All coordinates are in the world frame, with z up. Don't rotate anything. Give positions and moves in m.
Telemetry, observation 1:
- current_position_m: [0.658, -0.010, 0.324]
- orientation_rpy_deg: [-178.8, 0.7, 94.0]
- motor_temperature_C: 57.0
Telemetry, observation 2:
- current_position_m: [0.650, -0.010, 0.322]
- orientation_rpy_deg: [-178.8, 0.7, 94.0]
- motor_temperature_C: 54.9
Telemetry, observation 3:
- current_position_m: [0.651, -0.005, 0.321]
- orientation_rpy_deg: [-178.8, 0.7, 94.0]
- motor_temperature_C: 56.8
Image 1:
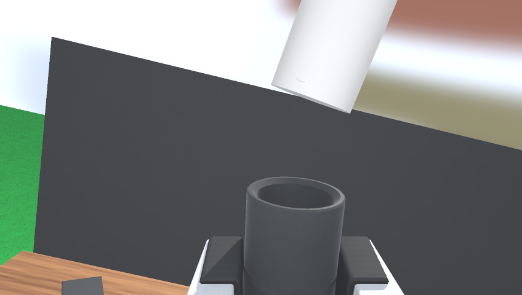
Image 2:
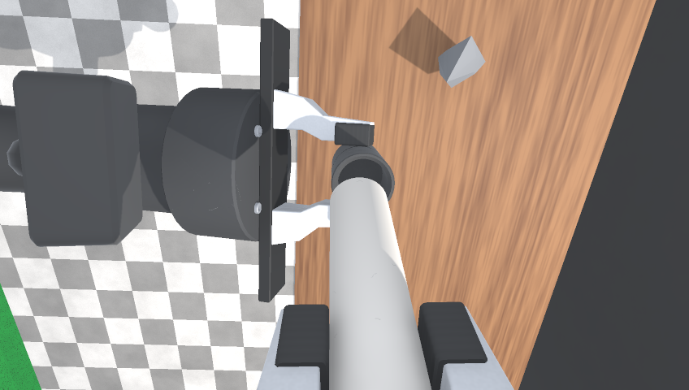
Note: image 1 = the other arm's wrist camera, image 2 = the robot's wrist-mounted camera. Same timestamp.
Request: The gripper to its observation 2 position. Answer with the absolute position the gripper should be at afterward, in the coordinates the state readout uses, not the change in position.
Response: [0.650, -0.010, 0.322]
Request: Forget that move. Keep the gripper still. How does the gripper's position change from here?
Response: [0.000, 0.000, 0.000]
